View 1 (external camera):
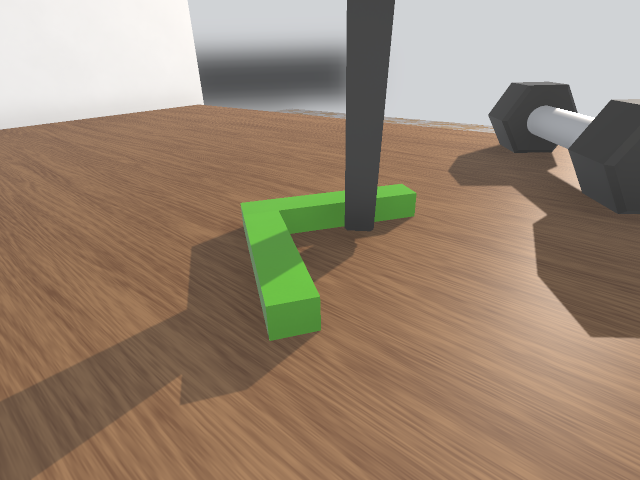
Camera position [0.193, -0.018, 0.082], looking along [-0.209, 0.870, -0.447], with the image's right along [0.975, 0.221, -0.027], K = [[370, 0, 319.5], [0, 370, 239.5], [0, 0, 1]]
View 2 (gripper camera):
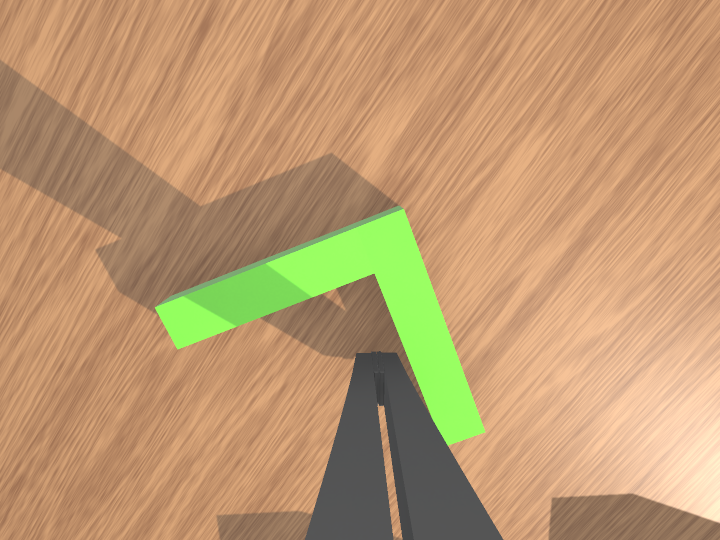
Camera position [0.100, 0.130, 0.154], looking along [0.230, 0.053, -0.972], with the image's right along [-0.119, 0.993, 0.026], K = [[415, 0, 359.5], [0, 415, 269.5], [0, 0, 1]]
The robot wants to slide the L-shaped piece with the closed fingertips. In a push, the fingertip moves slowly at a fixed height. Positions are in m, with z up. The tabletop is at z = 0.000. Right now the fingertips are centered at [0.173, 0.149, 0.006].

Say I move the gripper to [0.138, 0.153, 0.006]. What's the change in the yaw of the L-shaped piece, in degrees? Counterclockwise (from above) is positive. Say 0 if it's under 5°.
22

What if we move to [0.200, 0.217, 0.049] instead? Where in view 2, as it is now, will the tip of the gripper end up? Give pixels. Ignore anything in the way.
[590, 531]
